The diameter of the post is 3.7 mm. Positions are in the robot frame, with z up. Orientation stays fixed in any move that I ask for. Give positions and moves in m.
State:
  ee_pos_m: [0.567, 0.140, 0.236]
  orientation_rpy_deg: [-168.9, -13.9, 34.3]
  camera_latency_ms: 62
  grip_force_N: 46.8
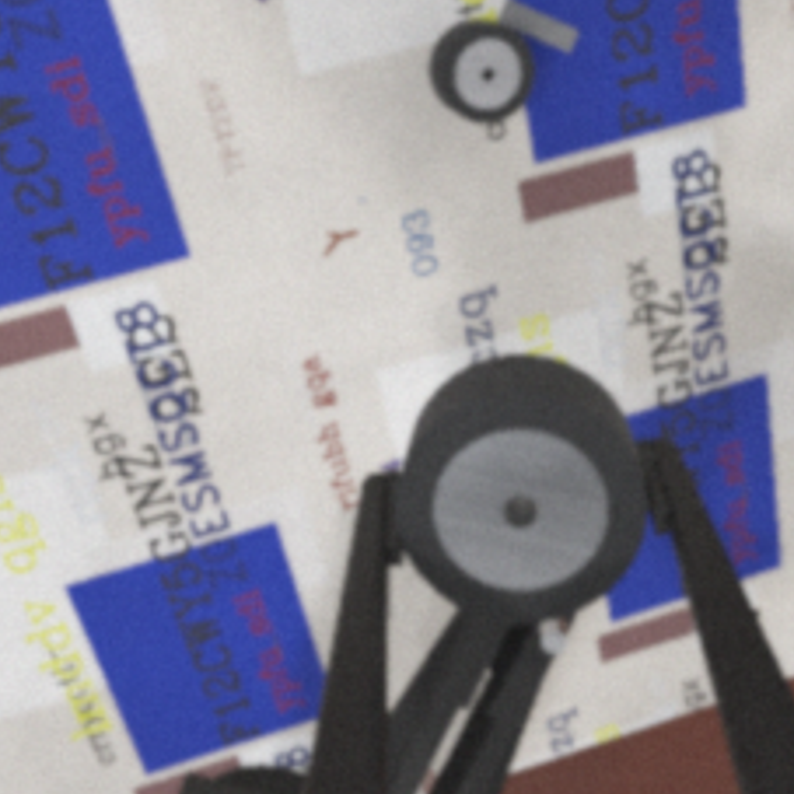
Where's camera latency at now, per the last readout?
62 ms
